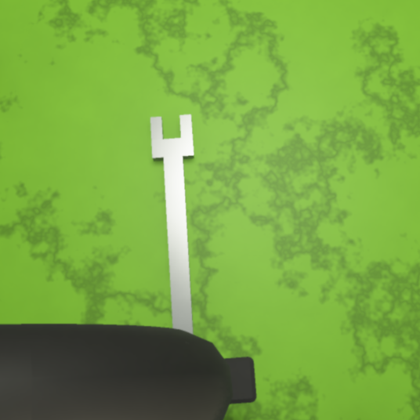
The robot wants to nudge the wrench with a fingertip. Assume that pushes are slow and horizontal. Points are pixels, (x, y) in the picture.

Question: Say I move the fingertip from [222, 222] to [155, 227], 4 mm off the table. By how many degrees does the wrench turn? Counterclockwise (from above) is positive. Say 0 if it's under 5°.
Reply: -19
